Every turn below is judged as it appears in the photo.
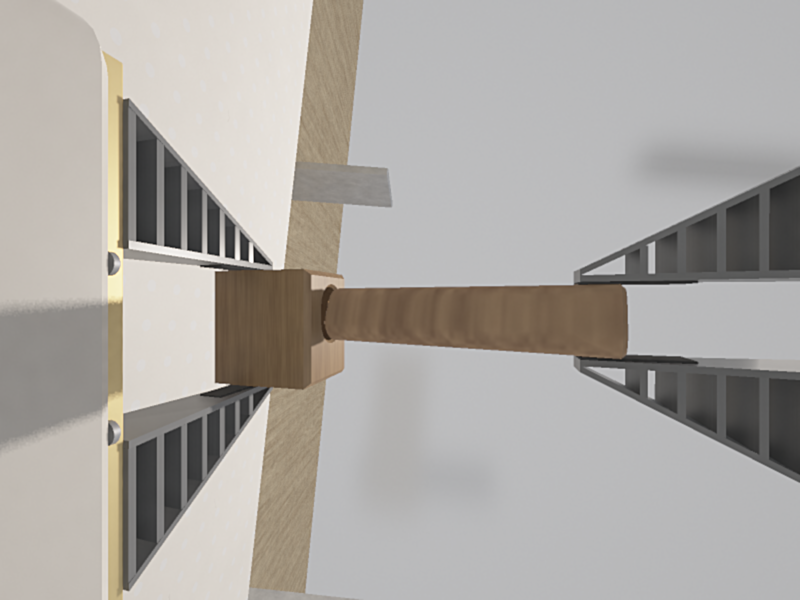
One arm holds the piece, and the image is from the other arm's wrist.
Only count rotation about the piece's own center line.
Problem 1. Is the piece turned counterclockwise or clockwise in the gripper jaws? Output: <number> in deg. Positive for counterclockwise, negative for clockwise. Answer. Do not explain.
-16.2
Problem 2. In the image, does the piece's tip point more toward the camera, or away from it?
Away
